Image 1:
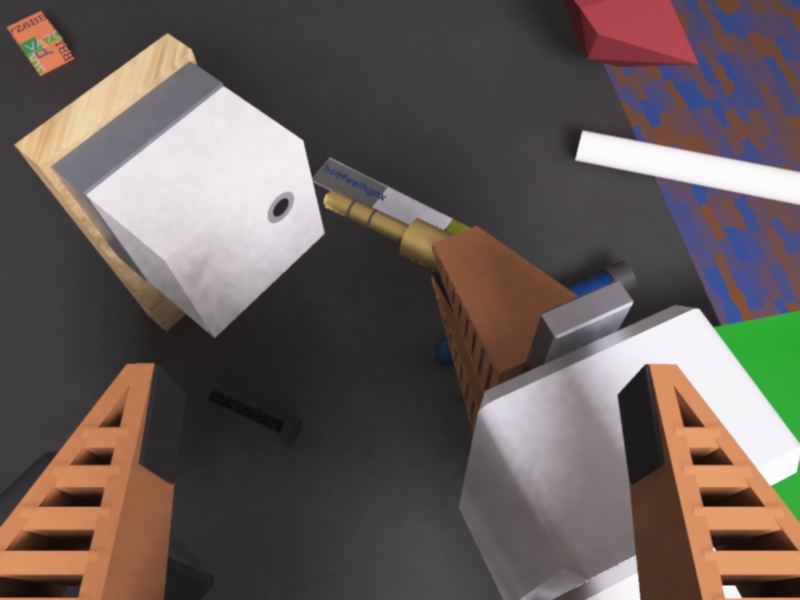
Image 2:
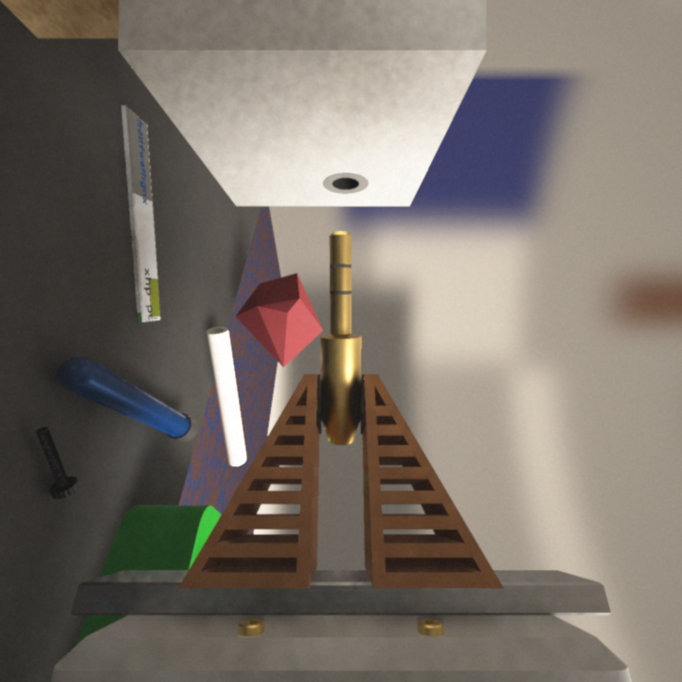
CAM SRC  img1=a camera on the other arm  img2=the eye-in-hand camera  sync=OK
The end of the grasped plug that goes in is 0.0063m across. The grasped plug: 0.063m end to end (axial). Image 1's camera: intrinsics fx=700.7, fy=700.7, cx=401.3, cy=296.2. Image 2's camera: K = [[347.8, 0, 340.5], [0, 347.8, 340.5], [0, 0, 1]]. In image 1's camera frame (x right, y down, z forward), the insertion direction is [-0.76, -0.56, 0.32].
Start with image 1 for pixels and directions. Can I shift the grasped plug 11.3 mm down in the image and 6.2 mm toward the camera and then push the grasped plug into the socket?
No. Swing the grasped plug's rear end 9 degrees down in the image and 4 degrees toward the camera, pivoting on its leading end. Then make that move, and slide it straight in.
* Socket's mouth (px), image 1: [280, 207]
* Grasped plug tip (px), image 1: [328, 197]
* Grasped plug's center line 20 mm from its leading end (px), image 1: [382, 223]
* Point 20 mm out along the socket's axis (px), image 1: [327, 241]
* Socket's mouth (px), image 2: [345, 183]
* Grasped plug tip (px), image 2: [340, 232]
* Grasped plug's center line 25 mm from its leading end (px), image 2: [340, 319]
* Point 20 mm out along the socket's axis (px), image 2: [345, 263]
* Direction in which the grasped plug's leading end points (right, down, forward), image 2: [0.00, -0.99, -0.16]
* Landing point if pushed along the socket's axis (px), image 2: [340, 204]
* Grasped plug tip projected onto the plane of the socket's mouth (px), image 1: [309, 184]
